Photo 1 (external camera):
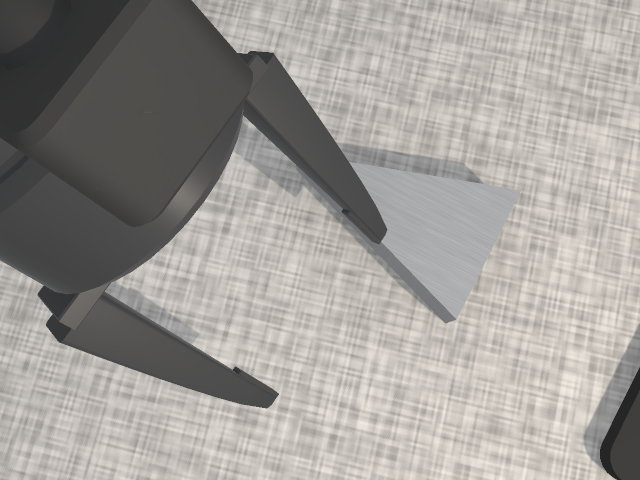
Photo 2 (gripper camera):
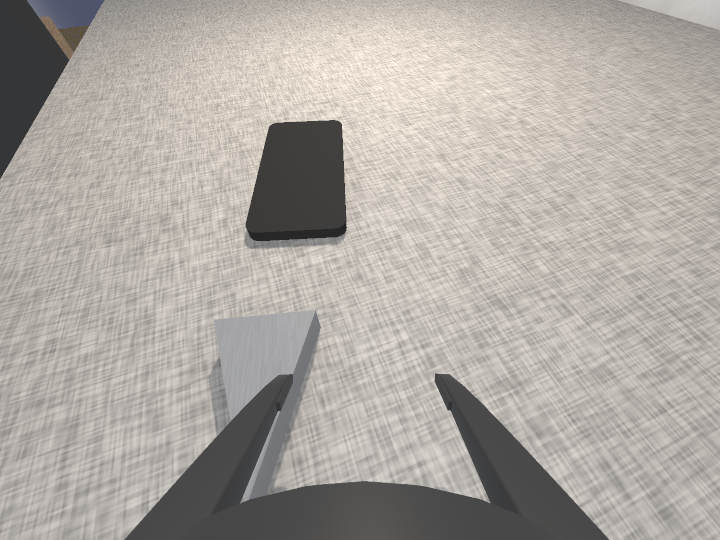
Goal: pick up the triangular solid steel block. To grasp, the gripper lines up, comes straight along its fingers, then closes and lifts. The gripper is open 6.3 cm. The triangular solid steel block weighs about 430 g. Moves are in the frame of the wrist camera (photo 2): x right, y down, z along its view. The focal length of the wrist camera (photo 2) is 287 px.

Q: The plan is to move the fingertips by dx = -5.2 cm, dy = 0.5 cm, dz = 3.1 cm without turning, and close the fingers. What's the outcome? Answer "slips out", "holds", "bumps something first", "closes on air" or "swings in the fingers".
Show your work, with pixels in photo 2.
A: Open fingertips: (212, 366) and (326, 366)
Their height above the table: 0.8 cm
Way in: clear.
The fingers overlap it by 2.4 cm from their tips.
Width at the pads: 4.0 cm
Once gripped, the pads press on it about 20° from head-on.
Weight: about 430 g
Center of mass: (266, 371)
The pads can hold that.
Answer: holds
